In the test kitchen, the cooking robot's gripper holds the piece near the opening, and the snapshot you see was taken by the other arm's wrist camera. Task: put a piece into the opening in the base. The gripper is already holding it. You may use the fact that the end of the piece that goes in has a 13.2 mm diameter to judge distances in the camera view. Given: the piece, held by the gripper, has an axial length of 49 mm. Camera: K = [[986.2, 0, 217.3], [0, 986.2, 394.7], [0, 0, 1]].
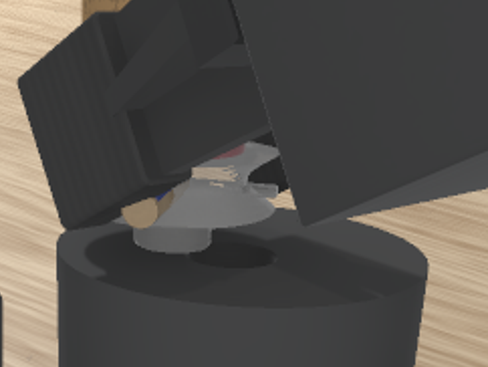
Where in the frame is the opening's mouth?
(230, 254)
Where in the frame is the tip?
(172, 242)
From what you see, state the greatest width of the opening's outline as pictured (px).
90 px
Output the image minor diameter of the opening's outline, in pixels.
25 px
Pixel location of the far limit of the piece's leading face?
(173, 233)
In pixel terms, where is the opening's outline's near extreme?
(231, 267)
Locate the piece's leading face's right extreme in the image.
(208, 244)
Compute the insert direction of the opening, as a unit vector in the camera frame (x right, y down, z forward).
[-0.05, 0.91, 0.41]
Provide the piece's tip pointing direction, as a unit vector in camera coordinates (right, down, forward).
[-0.05, 0.91, 0.41]
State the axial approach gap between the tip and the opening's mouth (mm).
0.2 mm
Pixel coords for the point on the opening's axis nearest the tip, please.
(231, 253)
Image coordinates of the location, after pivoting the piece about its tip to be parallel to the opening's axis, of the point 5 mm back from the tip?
(173, 214)
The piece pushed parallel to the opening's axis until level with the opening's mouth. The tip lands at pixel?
(172, 243)
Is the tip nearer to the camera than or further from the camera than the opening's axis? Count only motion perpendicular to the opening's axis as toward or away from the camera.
further
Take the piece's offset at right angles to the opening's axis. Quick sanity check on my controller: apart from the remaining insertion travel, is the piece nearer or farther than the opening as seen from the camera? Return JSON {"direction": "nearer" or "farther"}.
{"direction": "farther"}
